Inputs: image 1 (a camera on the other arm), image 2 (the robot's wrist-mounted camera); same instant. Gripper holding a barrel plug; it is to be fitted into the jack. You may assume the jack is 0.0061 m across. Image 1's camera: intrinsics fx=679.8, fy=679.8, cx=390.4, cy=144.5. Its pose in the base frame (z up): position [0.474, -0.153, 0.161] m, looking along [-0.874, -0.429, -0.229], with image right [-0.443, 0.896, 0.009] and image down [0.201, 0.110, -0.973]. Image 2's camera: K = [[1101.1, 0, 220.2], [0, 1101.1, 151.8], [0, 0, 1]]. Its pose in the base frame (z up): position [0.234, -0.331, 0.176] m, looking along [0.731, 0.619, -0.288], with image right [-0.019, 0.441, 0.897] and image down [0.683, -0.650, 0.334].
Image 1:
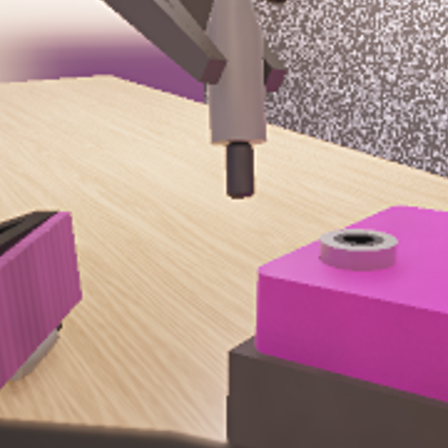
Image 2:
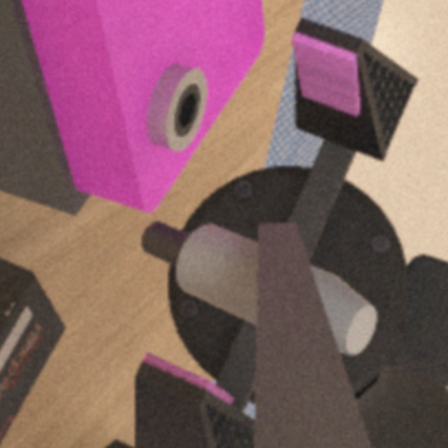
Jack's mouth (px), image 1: [358, 239]
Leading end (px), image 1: [241, 198]
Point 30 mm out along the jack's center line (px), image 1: [366, 80]
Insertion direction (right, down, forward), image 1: [-0.05, 0.99, 0.13]
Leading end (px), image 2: [149, 235]
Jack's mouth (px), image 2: [187, 110]
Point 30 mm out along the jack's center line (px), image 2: [351, 156]
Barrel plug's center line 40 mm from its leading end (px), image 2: [357, 328]
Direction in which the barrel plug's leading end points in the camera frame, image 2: [-0.75, -0.27, 0.60]
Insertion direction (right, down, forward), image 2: [-0.89, -0.26, 0.37]
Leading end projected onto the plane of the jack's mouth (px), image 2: [121, 226]
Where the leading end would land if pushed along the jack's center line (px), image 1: [240, 224]

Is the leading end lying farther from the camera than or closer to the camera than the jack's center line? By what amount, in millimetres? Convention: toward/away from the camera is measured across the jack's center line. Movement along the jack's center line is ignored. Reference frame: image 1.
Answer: Farther, 9.2 mm

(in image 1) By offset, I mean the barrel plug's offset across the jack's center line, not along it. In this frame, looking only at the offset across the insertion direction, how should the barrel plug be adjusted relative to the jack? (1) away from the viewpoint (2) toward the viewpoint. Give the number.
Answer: 2

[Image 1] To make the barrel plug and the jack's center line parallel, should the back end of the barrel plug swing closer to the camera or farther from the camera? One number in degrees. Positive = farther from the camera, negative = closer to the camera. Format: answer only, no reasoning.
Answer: -15

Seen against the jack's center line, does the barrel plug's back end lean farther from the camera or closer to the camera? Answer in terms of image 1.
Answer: Farther

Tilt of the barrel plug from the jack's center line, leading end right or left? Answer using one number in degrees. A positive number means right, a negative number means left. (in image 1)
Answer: 5

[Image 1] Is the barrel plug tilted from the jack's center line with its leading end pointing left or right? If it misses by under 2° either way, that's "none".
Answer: Right

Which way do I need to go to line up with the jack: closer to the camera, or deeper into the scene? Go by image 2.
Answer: Deeper into the scene.

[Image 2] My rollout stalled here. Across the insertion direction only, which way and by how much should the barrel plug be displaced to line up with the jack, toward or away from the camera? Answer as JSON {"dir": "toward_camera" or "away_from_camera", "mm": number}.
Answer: {"dir": "away_from_camera", "mm": 11.7}

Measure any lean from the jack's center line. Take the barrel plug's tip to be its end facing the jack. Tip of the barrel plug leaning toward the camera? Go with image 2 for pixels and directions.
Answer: No

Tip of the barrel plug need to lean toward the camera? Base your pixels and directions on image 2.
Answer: Yes

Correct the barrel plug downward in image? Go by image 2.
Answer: No

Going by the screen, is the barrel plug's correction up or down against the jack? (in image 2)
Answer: The correction is up on the screen.
